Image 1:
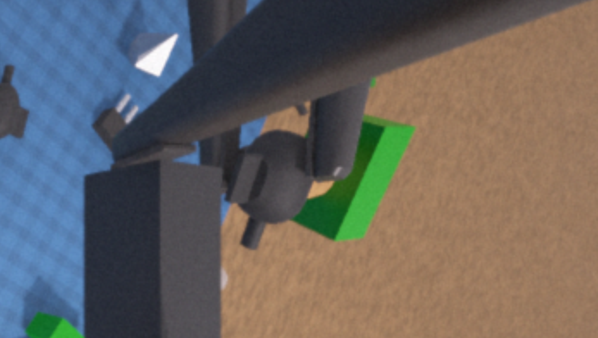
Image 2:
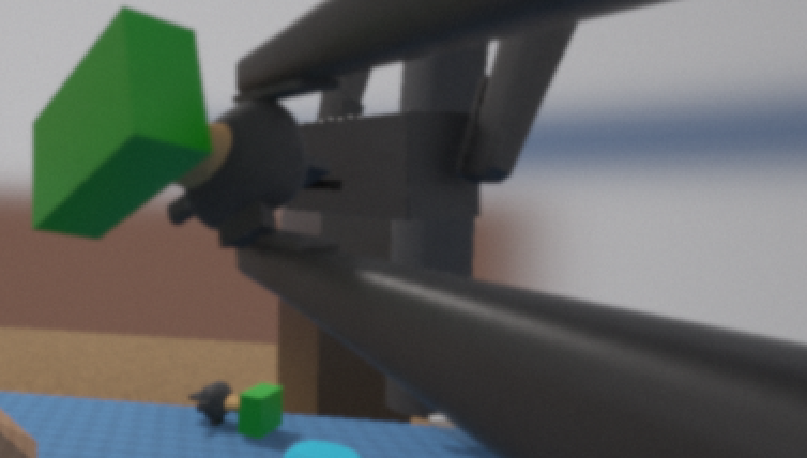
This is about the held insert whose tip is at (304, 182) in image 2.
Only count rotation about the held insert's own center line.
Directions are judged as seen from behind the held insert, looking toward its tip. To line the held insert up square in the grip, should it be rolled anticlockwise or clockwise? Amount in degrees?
26 degrees clockwise
